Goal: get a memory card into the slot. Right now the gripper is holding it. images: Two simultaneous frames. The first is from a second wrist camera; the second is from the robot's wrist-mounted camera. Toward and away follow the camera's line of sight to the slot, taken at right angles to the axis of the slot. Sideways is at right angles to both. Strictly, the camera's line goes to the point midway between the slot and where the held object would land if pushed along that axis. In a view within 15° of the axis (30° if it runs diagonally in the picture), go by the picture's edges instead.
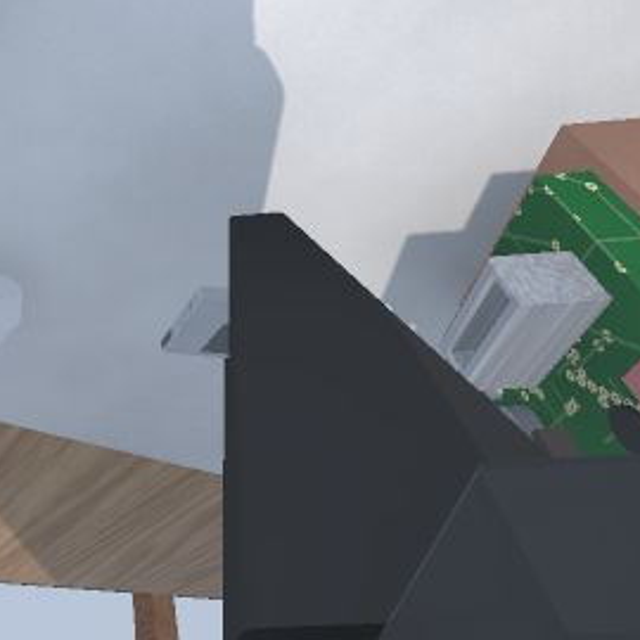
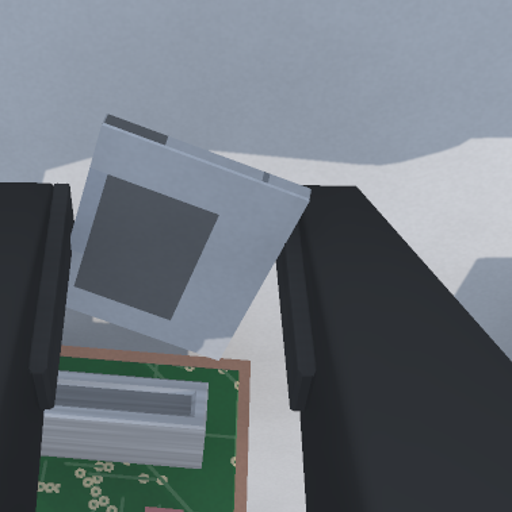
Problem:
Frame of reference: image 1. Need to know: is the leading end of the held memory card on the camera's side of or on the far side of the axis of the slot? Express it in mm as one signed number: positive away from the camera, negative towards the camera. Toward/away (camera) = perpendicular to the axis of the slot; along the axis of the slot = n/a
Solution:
-5.4
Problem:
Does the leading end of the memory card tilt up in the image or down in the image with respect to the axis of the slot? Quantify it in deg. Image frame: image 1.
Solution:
Down, 8 degrees
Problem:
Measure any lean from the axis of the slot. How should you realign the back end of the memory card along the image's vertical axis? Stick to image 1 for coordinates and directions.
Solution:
Tilt it down
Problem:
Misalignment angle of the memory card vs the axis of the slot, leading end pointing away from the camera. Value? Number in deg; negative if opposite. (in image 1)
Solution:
+12
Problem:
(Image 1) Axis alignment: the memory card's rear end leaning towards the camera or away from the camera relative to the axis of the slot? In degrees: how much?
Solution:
Towards, 12 degrees
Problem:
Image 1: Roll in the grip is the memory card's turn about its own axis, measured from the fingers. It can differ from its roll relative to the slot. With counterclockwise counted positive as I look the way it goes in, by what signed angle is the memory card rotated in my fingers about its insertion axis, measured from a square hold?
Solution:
-12°
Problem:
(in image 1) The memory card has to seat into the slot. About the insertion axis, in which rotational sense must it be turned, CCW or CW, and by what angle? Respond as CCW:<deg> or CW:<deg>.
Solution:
CCW:8
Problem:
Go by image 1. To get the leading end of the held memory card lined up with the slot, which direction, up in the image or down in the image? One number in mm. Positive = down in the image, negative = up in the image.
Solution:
-0.4
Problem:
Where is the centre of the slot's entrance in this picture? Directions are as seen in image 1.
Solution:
(474, 328)
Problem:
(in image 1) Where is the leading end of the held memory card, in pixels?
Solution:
(356, 339)
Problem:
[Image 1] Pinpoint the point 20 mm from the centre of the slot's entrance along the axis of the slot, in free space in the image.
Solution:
(363, 335)
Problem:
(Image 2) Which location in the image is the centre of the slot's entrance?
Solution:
(111, 396)
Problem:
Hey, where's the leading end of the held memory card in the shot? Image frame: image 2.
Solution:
(137, 326)
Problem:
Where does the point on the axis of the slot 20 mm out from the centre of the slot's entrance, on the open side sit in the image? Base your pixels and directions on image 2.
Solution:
(107, 322)
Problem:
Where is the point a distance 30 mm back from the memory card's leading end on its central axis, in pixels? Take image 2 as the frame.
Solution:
(203, 169)
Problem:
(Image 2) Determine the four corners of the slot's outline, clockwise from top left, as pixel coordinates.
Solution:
(34, 380), (192, 393), (190, 413), (30, 400)
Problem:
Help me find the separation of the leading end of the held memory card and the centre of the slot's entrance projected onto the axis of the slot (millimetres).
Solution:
23.3 mm
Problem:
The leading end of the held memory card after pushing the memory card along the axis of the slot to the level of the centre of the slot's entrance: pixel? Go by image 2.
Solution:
(138, 413)
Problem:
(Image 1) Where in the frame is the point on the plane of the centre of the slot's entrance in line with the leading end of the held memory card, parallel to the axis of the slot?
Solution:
(492, 329)
